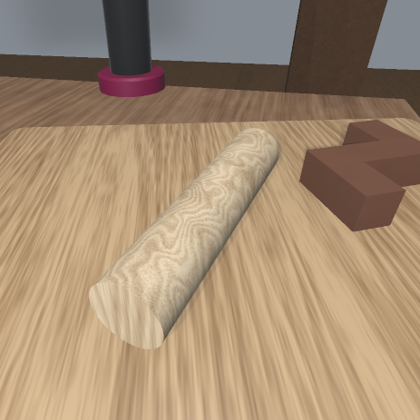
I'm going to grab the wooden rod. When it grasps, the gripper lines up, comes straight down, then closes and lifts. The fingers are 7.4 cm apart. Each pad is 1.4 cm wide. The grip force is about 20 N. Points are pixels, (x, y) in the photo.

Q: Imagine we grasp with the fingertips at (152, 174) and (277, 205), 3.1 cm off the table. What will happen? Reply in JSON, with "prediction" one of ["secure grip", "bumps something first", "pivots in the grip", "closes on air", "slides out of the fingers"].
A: {"prediction": "slides out of the fingers"}
